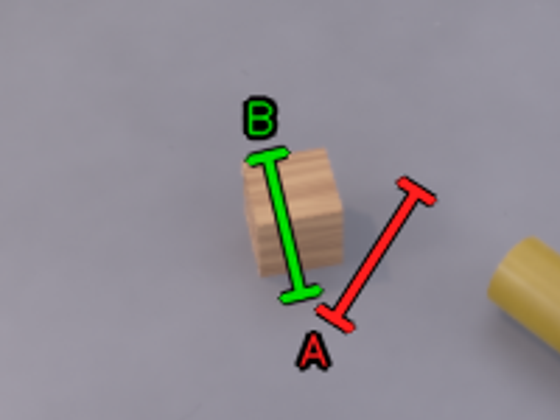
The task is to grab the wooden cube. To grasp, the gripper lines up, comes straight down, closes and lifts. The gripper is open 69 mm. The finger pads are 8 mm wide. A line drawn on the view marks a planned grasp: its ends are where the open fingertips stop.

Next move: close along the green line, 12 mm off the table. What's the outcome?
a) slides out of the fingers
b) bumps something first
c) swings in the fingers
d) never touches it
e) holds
e
